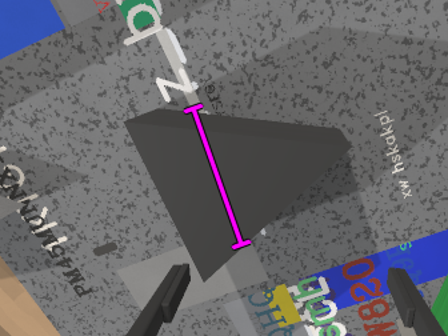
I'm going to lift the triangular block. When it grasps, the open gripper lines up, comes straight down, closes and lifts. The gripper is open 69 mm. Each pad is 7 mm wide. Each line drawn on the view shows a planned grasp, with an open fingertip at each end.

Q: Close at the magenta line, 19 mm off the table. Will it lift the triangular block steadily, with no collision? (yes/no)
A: yes
